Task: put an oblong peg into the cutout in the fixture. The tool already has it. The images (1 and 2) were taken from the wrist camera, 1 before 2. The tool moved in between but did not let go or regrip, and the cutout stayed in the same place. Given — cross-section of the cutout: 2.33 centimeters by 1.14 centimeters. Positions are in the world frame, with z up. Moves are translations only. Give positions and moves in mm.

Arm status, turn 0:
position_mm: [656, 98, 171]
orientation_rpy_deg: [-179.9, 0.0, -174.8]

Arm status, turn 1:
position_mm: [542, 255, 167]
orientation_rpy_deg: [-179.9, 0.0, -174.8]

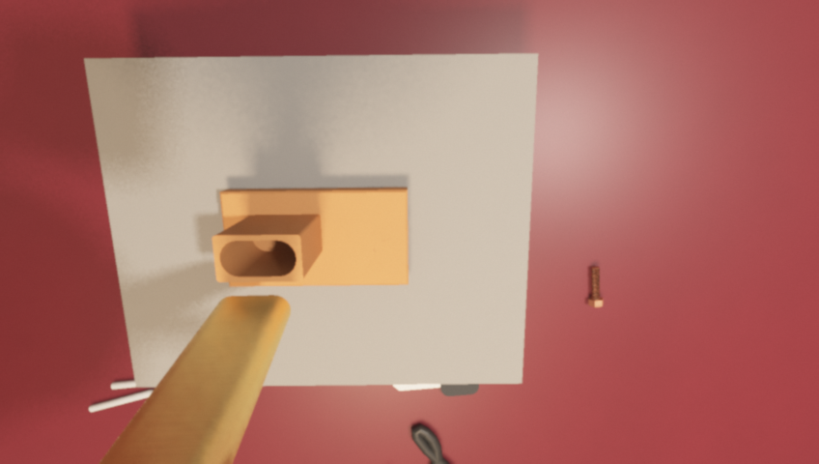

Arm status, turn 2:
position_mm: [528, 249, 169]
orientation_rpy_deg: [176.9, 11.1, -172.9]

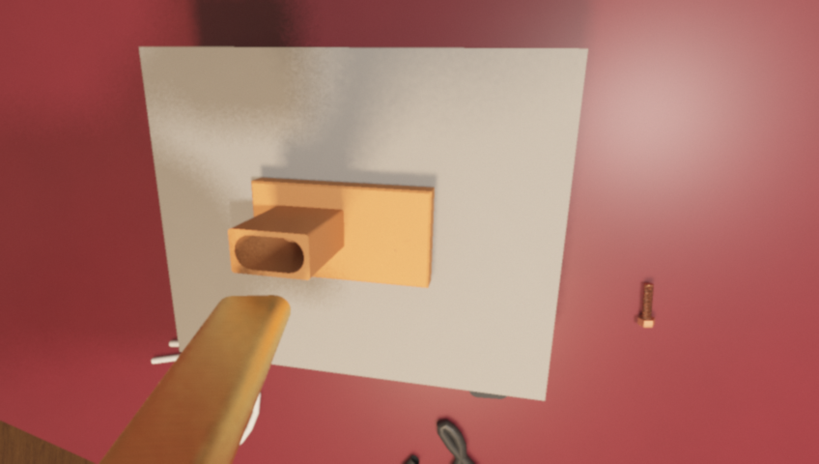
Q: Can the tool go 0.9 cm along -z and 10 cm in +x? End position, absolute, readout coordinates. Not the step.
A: [628, 249, 160]
